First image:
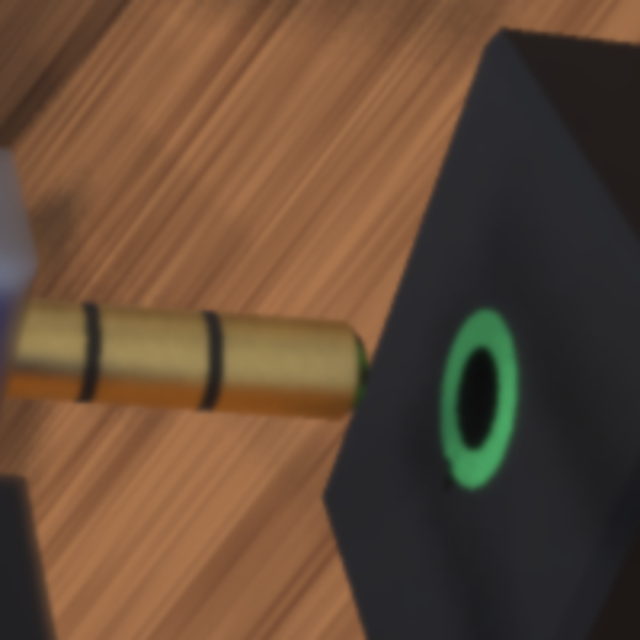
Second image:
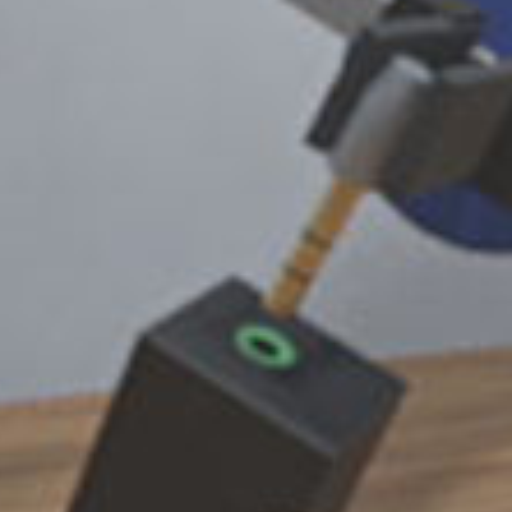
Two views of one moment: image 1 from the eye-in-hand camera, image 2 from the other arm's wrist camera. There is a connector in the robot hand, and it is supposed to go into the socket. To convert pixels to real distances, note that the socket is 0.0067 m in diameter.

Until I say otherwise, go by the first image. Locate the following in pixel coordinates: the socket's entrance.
x=477, y=398

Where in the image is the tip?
x=355, y=371

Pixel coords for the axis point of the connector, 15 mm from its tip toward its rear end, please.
x=115, y=354

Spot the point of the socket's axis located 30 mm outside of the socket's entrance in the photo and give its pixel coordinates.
x=1, y=337

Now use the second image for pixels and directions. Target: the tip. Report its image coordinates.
x=276, y=311

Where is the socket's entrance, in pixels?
x=264, y=346

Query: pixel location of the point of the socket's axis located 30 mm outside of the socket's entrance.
x=329, y=209

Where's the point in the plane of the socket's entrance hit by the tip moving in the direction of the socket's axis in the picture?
x=260, y=345

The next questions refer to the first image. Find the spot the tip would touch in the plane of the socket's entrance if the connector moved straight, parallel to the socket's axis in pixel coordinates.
x=479, y=387

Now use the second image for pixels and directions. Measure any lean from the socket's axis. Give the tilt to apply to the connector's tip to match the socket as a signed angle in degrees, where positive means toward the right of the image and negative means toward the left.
+3°

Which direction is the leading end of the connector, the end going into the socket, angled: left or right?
left

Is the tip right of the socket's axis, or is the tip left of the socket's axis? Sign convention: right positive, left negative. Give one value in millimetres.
-0.7

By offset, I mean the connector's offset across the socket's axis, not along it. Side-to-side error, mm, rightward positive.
-0.7 mm
